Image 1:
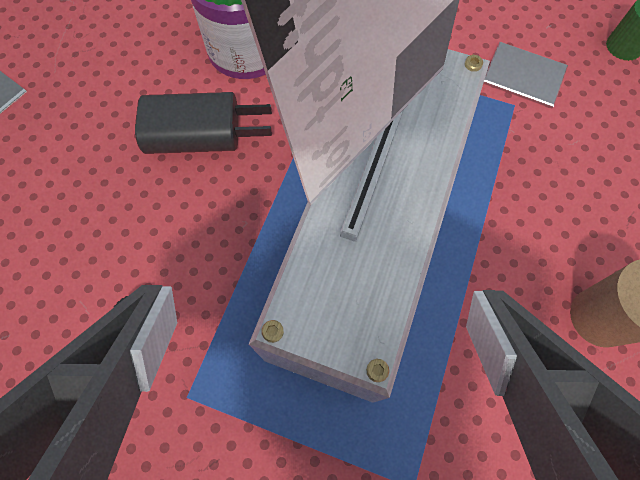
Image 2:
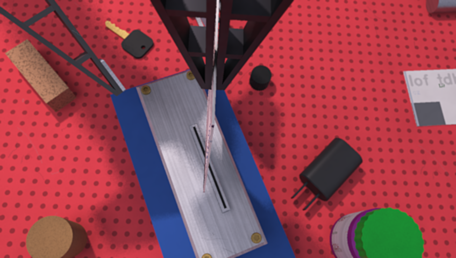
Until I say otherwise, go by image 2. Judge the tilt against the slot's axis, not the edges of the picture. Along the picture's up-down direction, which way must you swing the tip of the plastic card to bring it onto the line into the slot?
Upward

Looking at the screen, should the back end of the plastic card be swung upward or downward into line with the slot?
downward

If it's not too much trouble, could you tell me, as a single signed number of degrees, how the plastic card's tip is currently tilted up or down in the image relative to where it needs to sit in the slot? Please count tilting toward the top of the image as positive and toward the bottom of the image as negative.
-7°

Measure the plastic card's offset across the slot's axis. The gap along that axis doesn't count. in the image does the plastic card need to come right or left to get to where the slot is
right

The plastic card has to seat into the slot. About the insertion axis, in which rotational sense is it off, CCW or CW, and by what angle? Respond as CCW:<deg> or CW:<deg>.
CW:23

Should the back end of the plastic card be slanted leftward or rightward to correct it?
It should be slanted leftward.

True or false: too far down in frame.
False

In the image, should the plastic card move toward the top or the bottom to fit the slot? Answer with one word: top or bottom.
bottom
